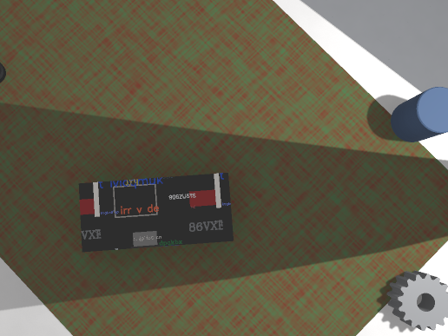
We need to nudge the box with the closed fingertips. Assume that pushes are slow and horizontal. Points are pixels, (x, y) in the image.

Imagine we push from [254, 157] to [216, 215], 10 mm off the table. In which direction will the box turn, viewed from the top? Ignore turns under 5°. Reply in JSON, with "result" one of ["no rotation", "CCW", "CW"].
{"result": "CW"}
